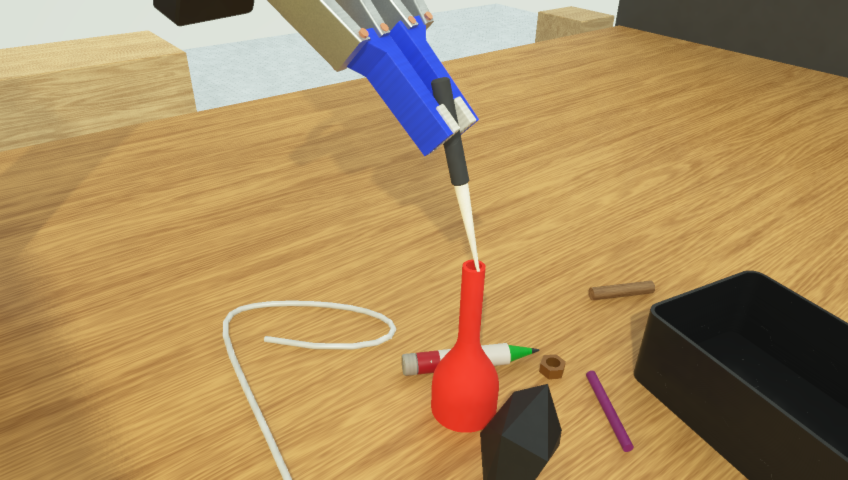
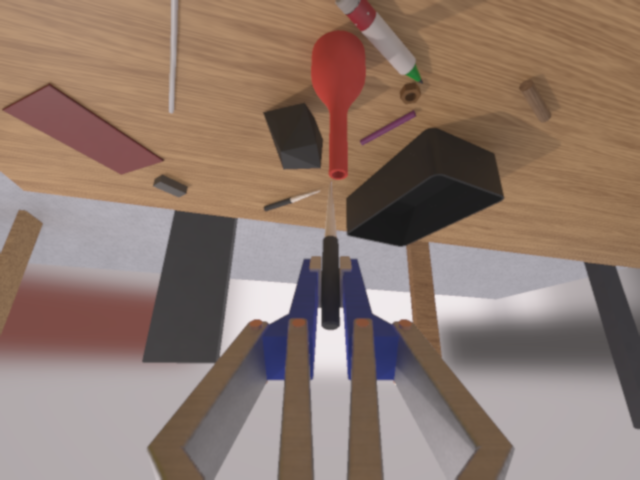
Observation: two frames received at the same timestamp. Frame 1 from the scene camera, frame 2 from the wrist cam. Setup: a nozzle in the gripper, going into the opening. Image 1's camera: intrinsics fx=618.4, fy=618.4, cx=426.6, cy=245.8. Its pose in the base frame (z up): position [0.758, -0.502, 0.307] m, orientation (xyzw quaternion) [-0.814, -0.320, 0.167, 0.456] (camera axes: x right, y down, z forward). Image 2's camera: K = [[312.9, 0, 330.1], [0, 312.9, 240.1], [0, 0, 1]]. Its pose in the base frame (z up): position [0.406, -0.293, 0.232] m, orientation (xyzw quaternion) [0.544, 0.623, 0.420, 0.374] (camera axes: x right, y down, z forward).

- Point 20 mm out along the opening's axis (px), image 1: (476, 235)
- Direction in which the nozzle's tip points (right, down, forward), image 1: [0.21, 0.91, 0.37]
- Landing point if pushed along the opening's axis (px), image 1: (478, 273)
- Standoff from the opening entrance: 2 mm
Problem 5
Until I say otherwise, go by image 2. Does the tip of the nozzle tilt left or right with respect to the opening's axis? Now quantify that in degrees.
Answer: Left, 1 deg
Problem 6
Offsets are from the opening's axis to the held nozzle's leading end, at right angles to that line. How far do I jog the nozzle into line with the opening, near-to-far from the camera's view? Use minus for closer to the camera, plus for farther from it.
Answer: -6 mm
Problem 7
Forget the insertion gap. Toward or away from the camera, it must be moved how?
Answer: Toward the camera
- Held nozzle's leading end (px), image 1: (478, 271)
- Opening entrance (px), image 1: (474, 265)
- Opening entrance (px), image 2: (338, 174)
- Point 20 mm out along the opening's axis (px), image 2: (338, 200)
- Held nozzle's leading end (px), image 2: (330, 181)
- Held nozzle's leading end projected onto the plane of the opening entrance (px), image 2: (330, 179)
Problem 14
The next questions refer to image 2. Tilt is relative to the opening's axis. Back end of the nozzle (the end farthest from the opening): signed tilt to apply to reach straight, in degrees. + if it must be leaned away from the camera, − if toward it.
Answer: 17°
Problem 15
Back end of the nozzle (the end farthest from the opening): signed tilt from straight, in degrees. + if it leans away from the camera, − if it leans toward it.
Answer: -17°
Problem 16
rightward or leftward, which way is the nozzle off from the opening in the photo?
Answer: leftward
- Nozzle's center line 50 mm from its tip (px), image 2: (330, 237)
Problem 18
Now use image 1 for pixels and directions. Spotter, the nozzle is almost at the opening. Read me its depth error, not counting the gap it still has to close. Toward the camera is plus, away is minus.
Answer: +7 mm
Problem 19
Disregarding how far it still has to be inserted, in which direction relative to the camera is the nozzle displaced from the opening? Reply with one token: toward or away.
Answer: toward
